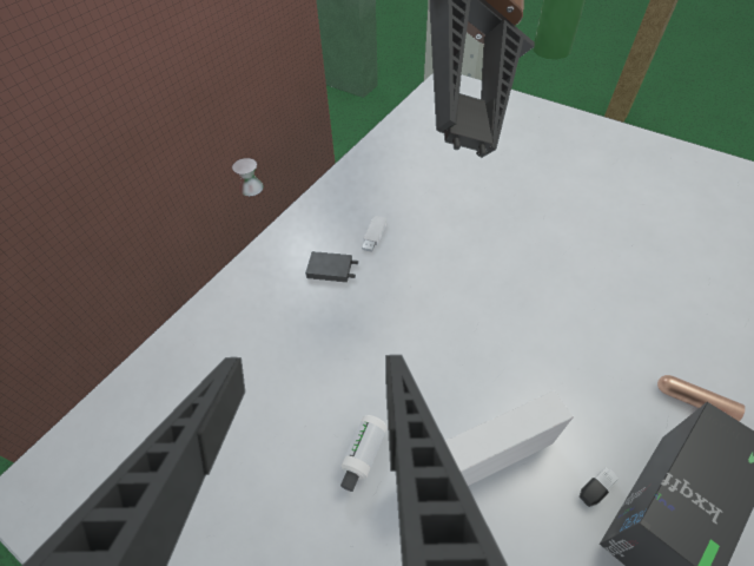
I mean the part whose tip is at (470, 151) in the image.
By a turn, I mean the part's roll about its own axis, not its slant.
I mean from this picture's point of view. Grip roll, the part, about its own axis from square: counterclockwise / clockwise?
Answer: counterclockwise
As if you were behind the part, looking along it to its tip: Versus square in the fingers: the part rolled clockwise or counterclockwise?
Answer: clockwise
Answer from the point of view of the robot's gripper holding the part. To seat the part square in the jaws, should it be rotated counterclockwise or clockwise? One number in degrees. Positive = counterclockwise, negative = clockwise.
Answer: 17
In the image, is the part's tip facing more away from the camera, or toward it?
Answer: toward
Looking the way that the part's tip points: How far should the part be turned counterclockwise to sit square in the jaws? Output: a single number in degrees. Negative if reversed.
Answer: 17
